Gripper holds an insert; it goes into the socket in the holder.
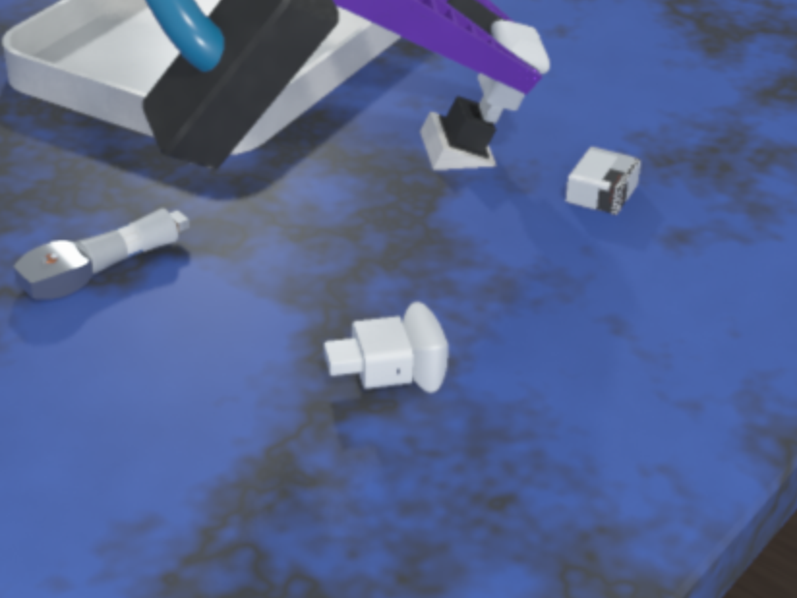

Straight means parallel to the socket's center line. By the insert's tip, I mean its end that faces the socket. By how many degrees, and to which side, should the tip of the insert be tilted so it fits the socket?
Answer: 2° to the left
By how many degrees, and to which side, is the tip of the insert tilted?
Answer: 2° to the right
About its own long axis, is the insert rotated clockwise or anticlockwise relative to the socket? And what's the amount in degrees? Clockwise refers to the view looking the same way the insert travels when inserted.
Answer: Unclear from this view: somewhere between 10° clockwise and 21° anticlockwise. A closer look or another angle would help.
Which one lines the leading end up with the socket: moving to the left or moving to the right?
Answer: left
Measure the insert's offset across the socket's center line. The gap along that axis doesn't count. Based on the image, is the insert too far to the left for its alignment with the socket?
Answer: No
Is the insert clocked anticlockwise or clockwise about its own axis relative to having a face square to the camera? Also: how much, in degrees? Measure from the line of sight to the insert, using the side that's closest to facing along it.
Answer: Unclear from this view: somewhere between 16° anticlockwise and 47° anticlockwise. A closer look or another angle would help.
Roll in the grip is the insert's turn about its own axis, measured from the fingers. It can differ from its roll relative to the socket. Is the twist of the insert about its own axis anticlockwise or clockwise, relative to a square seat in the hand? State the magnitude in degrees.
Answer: Can't tell exactly from this view: probably between 12° clockwise and 20° anticlockwise. I'd look again from closer, or from another side.
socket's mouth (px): (476, 111)
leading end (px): (487, 113)
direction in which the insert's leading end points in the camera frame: [-0.36, 0.72, 0.59]
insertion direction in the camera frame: [-0.41, 0.76, 0.50]
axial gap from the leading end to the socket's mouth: 1 mm
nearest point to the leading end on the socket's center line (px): (478, 109)
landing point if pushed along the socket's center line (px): (486, 116)
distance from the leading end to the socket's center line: 4 mm
